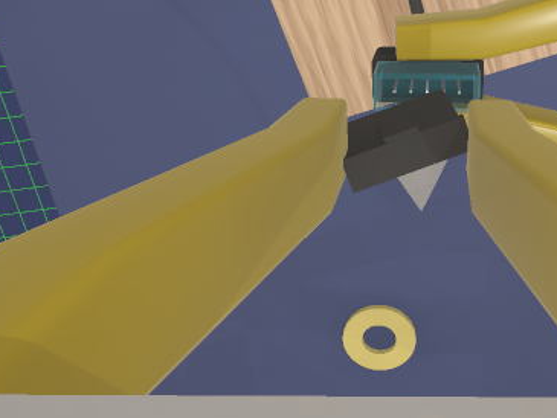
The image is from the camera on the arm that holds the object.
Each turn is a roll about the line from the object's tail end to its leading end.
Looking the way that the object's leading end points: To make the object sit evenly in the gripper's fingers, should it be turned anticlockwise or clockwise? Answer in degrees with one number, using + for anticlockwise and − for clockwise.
-19
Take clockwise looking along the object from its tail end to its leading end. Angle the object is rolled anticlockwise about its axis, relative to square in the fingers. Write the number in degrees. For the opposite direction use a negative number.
19
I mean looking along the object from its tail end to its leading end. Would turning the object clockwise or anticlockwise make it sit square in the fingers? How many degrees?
clockwise, 19 degrees
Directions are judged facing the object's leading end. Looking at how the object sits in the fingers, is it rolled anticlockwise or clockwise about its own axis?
clockwise
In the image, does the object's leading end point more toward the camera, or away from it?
away
